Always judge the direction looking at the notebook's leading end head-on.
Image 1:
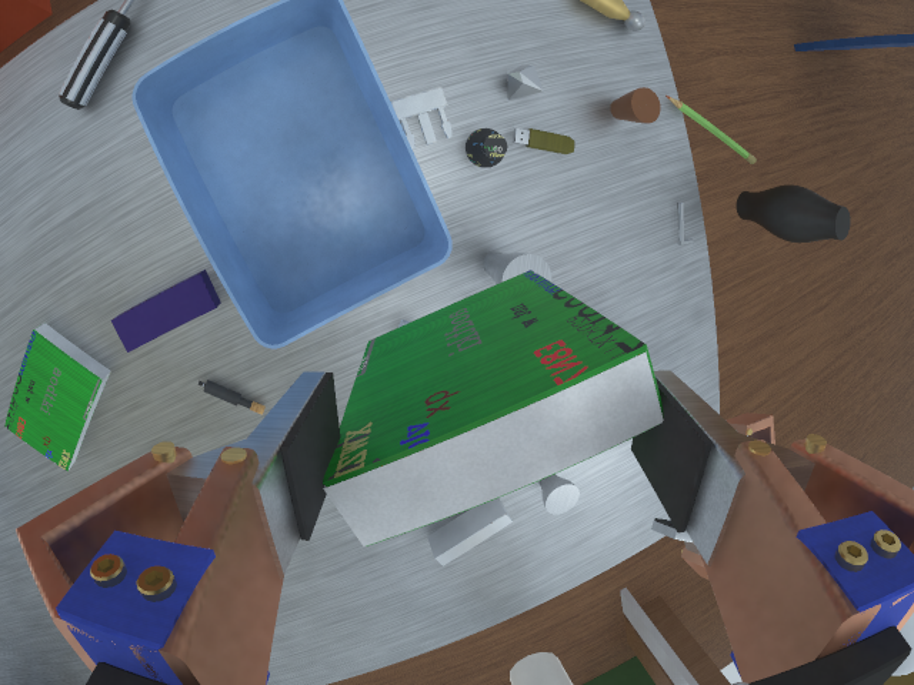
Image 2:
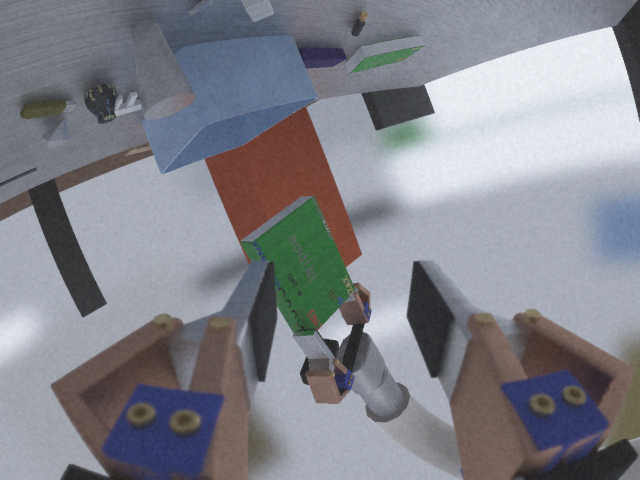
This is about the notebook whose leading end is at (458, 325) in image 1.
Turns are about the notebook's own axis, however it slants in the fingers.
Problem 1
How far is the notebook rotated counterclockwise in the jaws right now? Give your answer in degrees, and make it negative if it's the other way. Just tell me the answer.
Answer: -23
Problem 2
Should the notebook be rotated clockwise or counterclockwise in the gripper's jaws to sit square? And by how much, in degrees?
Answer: Counterclockwise, 23°
